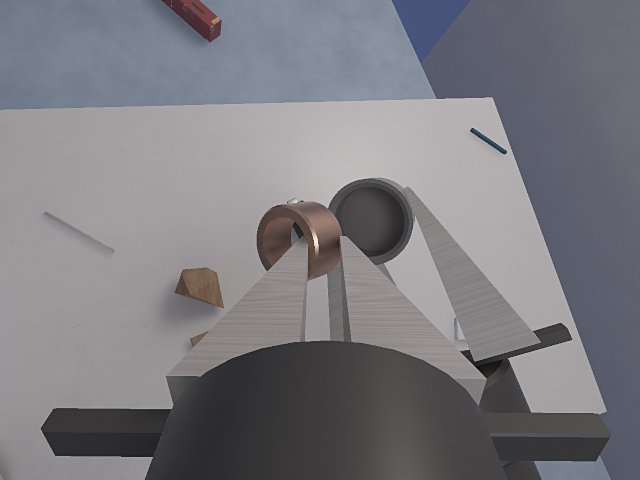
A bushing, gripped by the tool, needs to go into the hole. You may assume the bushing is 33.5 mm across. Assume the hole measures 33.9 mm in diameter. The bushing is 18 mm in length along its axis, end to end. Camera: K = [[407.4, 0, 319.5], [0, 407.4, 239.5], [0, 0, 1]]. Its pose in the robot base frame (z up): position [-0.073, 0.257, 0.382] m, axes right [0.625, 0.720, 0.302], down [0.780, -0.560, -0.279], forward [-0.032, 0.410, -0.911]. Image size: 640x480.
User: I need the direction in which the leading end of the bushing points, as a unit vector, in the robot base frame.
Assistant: [0.23, 0.83, -0.50]
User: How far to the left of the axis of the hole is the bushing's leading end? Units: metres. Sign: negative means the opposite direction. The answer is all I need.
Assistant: 0.0221
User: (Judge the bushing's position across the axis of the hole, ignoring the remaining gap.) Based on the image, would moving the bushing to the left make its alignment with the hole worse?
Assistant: Yes
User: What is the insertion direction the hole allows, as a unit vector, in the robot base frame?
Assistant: [0.00, 0.66, -0.75]
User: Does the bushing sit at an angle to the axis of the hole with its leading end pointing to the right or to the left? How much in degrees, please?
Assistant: right, 22 deg
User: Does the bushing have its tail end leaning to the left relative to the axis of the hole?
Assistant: yes
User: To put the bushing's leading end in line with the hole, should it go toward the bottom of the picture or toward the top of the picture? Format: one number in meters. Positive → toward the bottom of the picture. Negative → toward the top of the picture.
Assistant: -0.0054
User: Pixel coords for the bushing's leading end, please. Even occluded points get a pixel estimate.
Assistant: (311, 239)
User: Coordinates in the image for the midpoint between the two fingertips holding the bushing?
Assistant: (324, 239)
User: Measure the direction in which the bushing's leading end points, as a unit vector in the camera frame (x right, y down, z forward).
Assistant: [0.59, -0.15, 0.79]
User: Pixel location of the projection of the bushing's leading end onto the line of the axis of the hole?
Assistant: (361, 229)
